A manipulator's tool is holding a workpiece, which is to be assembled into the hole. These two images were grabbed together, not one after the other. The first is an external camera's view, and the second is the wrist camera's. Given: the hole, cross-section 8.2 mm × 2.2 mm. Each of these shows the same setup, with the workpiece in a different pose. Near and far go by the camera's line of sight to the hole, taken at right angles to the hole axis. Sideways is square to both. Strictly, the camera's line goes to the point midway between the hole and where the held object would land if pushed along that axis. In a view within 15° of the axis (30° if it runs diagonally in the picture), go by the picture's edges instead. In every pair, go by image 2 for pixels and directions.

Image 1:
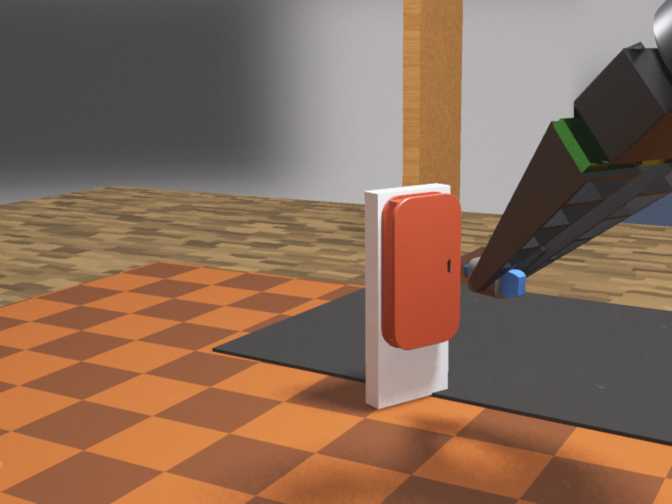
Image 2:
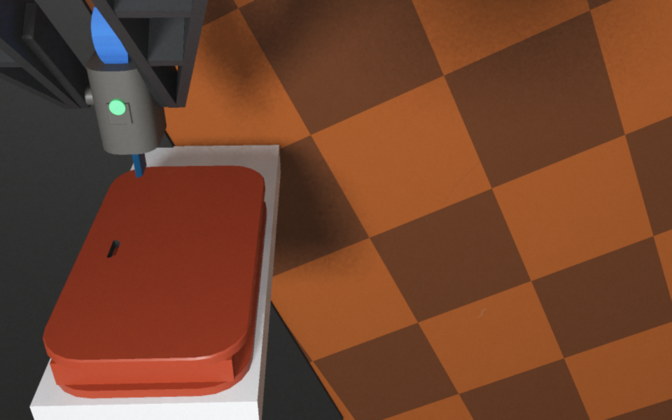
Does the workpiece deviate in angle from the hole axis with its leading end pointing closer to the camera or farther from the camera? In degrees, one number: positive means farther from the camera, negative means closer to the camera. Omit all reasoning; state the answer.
0.0
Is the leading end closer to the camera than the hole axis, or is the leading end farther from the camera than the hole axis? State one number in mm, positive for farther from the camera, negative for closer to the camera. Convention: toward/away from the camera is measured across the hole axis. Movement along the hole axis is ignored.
-7
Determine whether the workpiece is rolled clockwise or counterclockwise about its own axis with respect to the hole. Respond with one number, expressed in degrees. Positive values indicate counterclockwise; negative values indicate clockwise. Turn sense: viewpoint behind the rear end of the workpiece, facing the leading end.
0.0
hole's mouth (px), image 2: (114, 248)
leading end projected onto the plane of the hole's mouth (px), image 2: (157, 256)

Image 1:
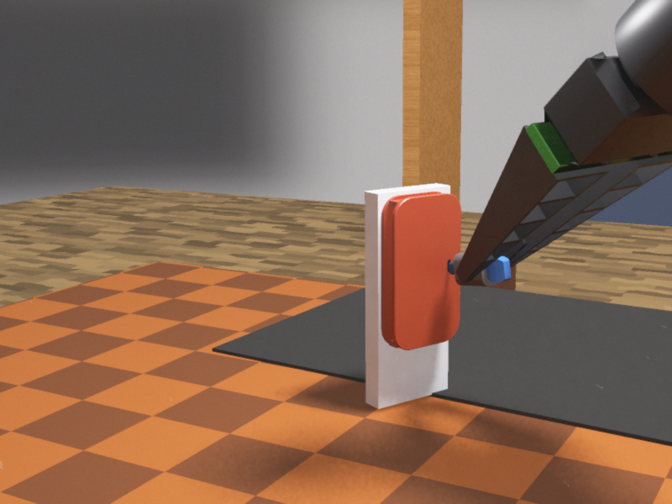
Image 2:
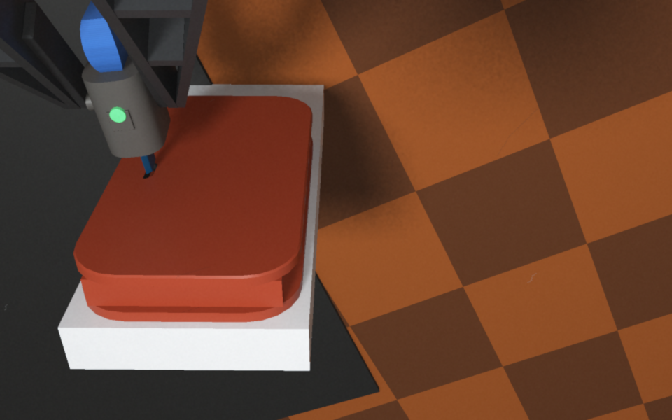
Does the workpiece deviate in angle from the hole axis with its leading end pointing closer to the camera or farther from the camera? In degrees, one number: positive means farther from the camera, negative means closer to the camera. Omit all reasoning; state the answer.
6.6
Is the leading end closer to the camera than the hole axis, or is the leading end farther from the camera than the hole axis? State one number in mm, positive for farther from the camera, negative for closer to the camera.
1
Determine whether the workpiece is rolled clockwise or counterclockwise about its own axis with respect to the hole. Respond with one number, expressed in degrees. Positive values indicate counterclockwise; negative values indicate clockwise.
2.1
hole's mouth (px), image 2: (151, 170)
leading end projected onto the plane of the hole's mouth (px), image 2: (152, 167)

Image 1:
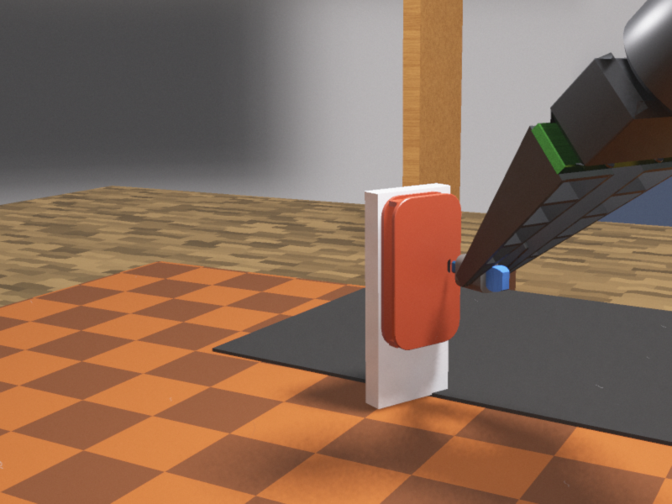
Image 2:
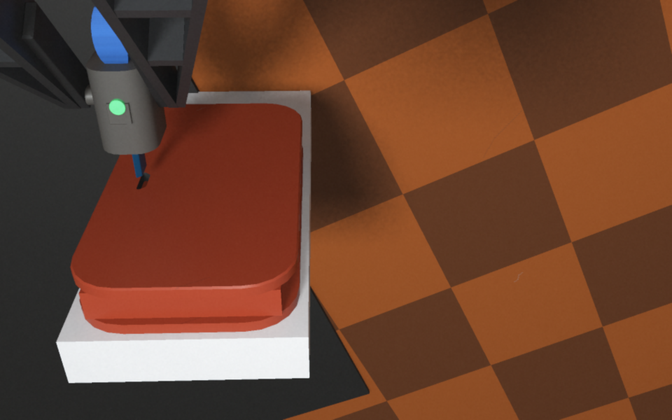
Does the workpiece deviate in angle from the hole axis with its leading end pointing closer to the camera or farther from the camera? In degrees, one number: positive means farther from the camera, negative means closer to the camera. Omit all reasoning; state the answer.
0.0
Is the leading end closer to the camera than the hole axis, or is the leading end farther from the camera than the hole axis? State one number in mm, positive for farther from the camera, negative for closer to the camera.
0
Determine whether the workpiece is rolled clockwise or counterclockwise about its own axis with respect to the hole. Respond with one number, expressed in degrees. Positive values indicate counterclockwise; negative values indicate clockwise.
0.0
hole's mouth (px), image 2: (143, 180)
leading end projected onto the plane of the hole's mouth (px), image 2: (143, 180)

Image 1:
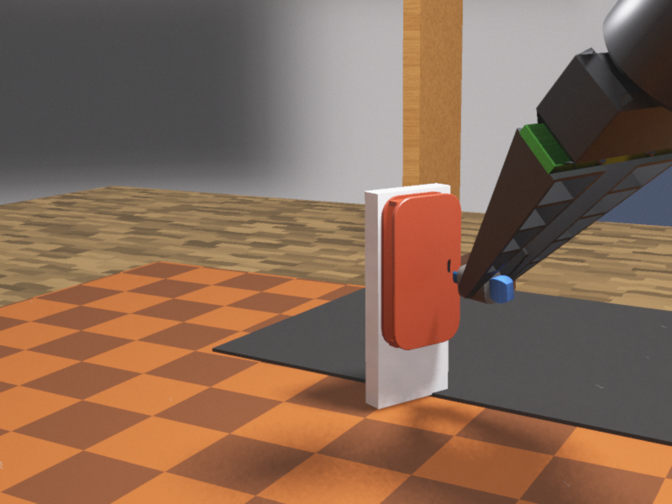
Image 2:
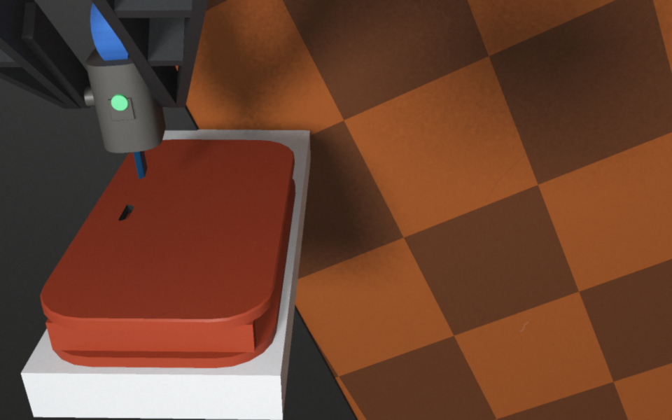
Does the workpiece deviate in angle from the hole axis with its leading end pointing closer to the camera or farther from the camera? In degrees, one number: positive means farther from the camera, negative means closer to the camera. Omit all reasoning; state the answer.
-0.9
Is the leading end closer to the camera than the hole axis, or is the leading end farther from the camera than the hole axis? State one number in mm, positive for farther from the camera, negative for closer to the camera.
3
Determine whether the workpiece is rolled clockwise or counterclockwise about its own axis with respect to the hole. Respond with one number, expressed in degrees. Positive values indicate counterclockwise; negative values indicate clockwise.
7.0
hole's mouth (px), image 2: (126, 212)
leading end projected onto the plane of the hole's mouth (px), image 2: (148, 203)

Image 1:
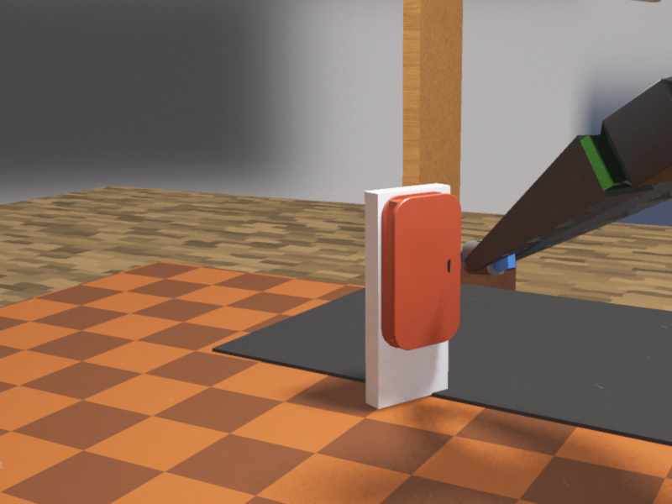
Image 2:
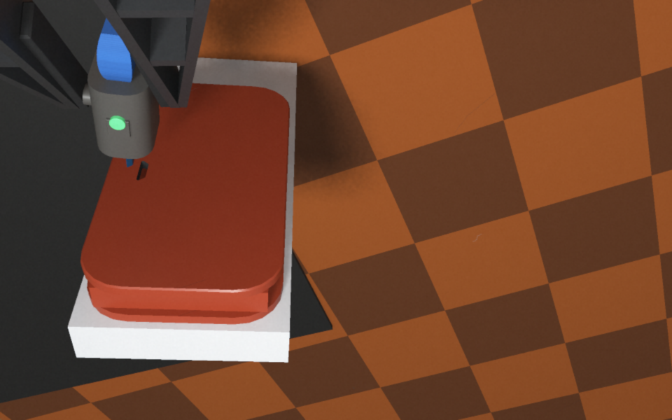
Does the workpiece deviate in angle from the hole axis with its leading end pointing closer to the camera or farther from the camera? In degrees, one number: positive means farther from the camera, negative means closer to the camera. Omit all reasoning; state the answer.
9.7
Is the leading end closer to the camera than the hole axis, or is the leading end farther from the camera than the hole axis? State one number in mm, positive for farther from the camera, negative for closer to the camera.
-6
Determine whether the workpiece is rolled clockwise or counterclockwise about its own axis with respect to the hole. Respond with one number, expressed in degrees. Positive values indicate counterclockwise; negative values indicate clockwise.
-0.4
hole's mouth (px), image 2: (142, 170)
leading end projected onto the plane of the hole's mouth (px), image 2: (136, 186)

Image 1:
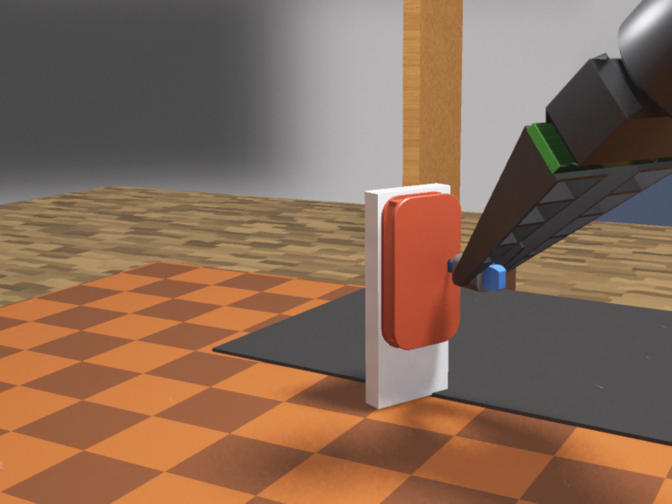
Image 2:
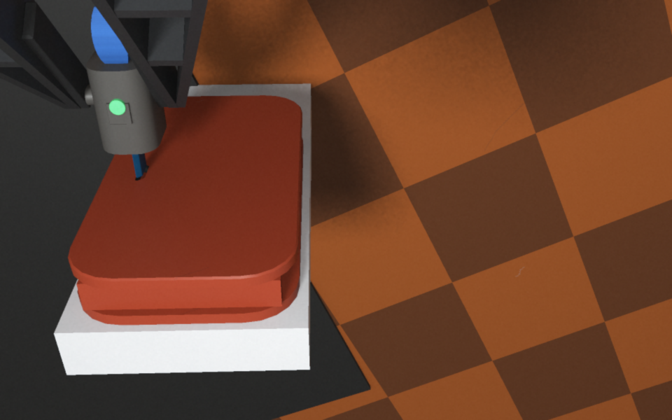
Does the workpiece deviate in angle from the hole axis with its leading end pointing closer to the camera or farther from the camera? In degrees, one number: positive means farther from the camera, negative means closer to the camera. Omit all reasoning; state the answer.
0.0
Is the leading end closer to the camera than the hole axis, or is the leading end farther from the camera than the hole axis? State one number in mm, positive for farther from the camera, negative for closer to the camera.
0
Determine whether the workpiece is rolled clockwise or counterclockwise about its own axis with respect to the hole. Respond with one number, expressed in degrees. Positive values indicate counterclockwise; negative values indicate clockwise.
0.0
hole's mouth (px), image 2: (142, 172)
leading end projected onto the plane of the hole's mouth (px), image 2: (142, 172)
